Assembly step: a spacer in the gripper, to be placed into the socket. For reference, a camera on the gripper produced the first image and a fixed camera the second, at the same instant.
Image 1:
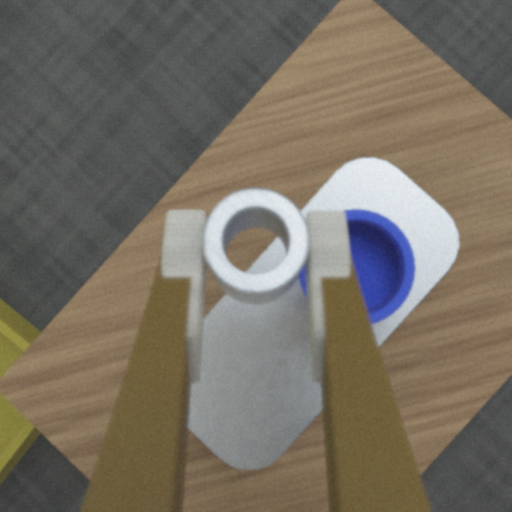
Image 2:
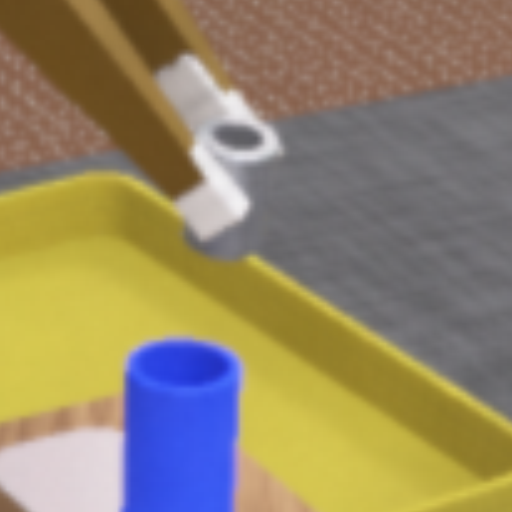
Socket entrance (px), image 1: (356, 267)
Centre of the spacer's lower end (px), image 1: (255, 257)
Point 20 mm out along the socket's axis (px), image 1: (359, 268)
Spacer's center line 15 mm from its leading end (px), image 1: (255, 245)
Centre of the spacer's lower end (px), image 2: (222, 238)
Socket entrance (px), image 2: (183, 364)
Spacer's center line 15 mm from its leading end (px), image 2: (234, 163)
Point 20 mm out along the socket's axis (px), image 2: (188, 258)
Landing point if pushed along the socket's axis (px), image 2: (218, 327)
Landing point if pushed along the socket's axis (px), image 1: (264, 257)

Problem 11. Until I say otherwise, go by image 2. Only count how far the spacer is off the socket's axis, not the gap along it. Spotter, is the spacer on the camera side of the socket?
No

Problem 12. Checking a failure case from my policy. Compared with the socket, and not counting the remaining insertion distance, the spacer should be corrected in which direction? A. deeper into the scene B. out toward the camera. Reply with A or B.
B

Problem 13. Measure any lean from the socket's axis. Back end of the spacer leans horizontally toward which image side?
Right

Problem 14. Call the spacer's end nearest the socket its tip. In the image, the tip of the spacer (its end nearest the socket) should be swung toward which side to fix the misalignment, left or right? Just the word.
right

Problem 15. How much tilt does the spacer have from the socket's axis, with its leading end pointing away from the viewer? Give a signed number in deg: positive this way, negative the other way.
6

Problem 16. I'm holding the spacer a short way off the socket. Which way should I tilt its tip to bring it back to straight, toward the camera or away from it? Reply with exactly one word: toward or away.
toward

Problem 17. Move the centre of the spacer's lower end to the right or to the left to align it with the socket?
Left

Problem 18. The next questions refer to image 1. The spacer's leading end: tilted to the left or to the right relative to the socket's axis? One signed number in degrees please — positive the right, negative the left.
-5
